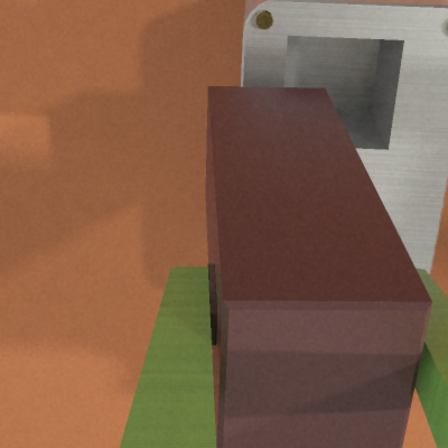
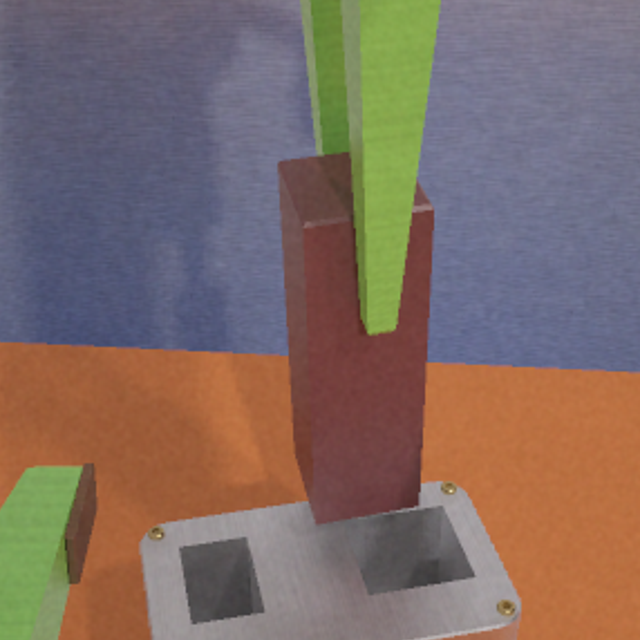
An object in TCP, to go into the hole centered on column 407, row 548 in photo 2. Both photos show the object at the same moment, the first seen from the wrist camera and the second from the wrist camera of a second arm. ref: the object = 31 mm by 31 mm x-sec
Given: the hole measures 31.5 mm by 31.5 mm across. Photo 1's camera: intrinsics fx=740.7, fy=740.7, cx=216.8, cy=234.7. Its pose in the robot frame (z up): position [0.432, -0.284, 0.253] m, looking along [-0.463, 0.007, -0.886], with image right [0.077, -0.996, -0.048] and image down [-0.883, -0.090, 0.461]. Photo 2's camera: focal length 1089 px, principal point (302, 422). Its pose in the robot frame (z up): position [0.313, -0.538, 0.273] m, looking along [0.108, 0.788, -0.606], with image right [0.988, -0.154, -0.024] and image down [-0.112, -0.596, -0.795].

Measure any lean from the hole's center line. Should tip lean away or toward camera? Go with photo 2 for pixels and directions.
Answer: toward
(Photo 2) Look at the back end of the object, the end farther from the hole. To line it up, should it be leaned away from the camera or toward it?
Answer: Away
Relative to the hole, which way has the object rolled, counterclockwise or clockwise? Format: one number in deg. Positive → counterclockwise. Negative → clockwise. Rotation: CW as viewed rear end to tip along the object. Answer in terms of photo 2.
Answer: 0
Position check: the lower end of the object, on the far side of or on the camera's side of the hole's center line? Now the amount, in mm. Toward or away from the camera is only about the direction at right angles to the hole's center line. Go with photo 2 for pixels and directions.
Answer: 17.2 mm to the far side
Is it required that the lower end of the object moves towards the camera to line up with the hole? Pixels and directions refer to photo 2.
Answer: yes
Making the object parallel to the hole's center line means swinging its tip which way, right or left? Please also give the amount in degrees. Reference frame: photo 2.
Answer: 0°
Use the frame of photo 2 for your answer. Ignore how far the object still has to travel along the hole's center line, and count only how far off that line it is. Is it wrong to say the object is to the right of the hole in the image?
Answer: Yes
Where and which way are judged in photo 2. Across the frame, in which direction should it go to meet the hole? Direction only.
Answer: right
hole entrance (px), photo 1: (339, 94)
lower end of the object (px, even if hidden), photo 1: (262, 140)
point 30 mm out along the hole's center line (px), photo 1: (351, 130)
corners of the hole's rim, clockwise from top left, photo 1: (287, 35), (404, 40), (388, 149), (279, 144)
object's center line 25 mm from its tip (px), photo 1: (271, 179)
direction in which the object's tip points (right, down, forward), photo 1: [-0.03, -0.49, 0.87]
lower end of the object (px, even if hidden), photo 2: (355, 481)
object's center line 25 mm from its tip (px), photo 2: (354, 419)
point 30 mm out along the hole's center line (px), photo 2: (411, 469)
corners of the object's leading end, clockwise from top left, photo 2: (298, 456), (389, 440), (415, 506), (318, 524)
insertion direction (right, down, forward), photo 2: [0.02, 0.79, 0.61]
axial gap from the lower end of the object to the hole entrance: 10.6 mm
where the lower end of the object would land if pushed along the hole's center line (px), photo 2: (354, 507)
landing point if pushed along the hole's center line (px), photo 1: (262, 127)
